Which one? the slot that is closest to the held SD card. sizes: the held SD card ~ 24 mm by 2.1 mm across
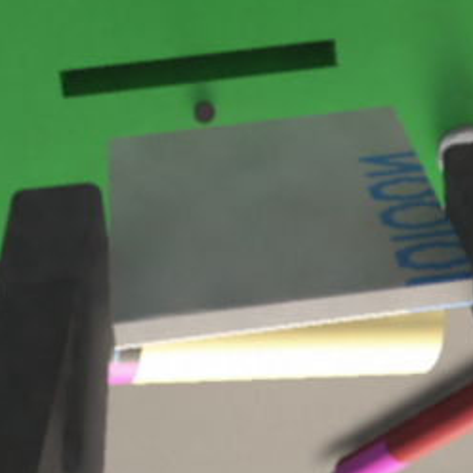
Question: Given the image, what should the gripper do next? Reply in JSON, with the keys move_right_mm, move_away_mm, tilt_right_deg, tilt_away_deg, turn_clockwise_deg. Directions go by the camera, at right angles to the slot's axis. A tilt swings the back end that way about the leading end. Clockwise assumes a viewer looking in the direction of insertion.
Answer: {"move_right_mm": -3.6, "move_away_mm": -3.0, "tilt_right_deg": -1, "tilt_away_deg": 0, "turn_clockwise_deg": -1}
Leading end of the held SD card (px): [251, 132]
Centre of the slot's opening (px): [199, 68]
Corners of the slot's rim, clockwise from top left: [58, 70], [335, 38], [337, 66], [62, 98]
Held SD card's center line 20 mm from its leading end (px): [276, 234]
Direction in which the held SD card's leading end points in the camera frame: [-0.11, -0.38, 0.92]
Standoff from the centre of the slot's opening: 9.4 mm
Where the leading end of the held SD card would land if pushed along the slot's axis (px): [244, 94]
